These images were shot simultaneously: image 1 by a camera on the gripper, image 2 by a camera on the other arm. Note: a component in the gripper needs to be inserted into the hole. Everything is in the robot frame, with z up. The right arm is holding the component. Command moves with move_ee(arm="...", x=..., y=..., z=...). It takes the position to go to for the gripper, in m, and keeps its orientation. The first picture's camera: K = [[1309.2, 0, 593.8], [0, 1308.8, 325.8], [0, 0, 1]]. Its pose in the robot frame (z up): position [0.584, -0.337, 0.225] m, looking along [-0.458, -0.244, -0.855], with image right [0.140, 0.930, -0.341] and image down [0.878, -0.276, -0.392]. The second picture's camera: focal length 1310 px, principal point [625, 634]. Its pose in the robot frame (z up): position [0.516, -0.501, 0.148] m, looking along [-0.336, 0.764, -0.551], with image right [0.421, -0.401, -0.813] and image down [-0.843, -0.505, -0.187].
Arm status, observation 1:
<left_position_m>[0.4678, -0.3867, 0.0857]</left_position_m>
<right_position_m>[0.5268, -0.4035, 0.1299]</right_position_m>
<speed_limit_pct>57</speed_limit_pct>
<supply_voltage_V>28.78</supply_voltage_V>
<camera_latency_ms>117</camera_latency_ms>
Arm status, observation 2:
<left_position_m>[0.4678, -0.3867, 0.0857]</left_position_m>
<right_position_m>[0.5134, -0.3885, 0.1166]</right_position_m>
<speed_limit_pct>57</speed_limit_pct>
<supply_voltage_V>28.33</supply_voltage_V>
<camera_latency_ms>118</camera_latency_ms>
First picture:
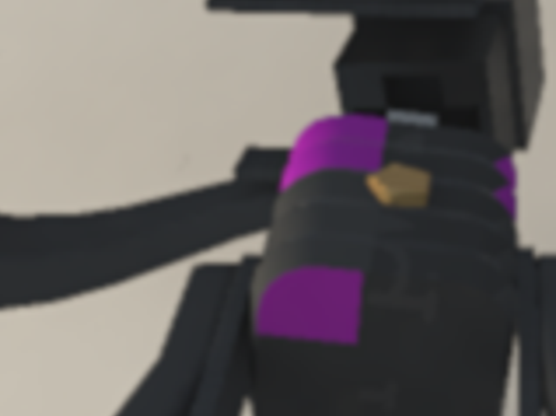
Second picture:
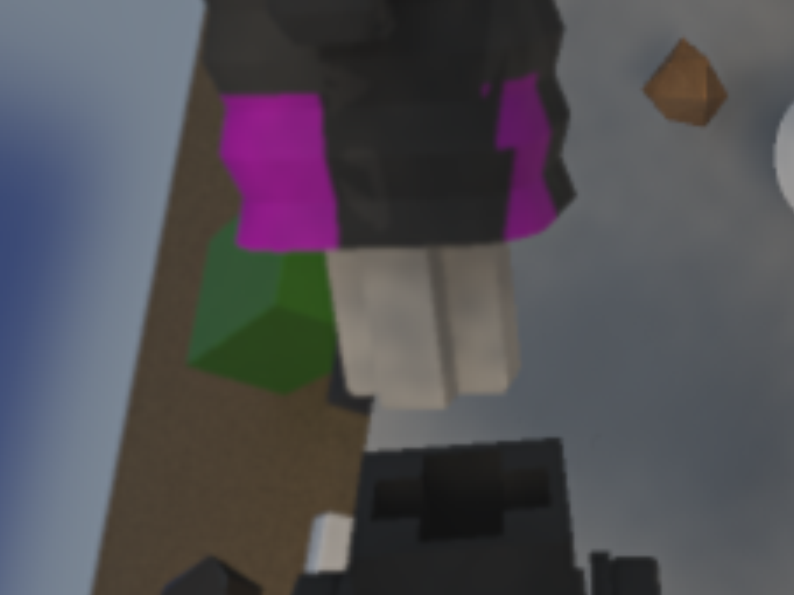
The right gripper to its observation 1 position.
move_ee(arm="right", x=0.5268, y=-0.4035, z=0.1299)

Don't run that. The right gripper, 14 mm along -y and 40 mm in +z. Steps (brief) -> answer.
Now at [0.5134, -0.3885, 0.1166]
Move by [0.0000, -0.0140, 0.0400]
x: 0.5134 + 0.0000 = 0.5134
y: -0.3885 - 0.0140 = -0.4025
z: 0.1166 + 0.0400 = 0.1566
Final answer: move_ee(arm="right", x=0.5134, y=-0.4025, z=0.1566)
